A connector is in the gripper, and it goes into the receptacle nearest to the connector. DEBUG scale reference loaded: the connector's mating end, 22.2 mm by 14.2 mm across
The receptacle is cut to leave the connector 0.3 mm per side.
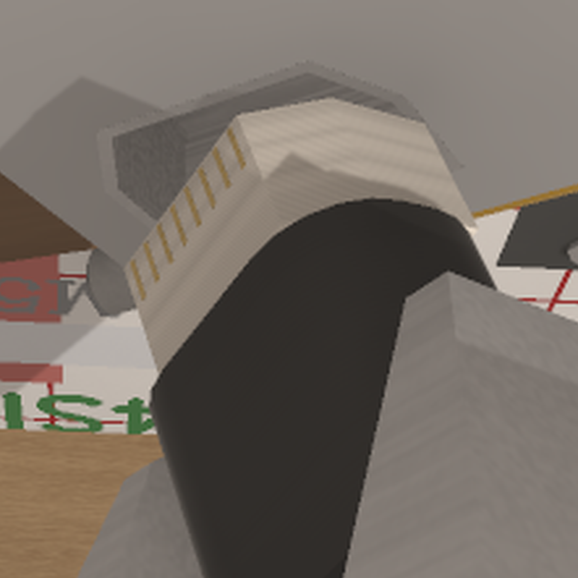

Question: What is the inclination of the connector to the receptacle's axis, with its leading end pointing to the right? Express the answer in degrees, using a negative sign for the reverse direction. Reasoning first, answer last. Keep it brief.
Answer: Leading end at (260, 209)
20 mm back along its center line: (352, 436)
If it were straight, that would be at (257, 470)
The difference has a component of 94.2 px to the right
At about 15.53 px/mm, that's 94.2 / 15.53 = 6.1 mm
Its rear end leans asin(6.1 / 20) = 18° that way, so its leading end points to the left
Final answer: -18
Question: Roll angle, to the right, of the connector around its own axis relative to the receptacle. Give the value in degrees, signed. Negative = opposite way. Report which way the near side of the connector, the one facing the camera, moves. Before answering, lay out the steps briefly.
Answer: Across its leading end, its midline runs from (182, 308) to (346, 99)
Matched to the receptacle, that would run from (135, 290) to (390, 125)
So it's rolled about 26° to the left
Final answer: -26
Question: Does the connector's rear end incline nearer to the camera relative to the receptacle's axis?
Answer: yes
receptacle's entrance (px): (260, 157)
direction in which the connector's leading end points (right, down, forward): [-0.33, -0.75, 0.58]
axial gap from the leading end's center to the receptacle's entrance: 4.5 mm
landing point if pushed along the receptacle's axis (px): (260, 157)
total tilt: 20 degrees
